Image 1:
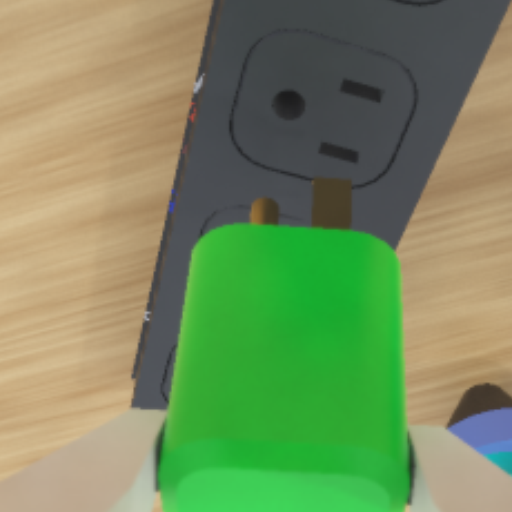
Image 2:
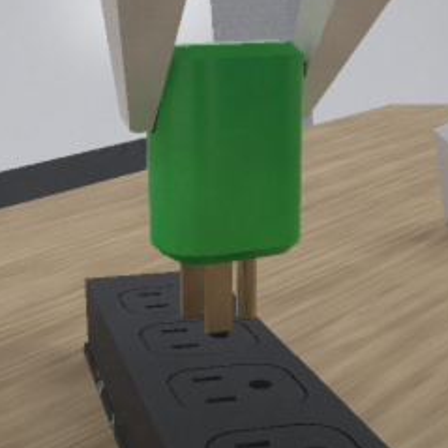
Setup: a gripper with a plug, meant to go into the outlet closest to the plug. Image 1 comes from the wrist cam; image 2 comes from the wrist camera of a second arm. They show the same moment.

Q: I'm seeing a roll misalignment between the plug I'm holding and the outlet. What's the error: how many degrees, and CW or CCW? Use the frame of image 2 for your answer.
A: 13° CCW
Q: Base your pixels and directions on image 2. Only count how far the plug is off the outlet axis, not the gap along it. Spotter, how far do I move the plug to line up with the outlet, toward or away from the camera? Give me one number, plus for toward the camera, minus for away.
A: +10.6 mm
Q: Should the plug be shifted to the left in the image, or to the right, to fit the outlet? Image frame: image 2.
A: It should be shifted to the right.
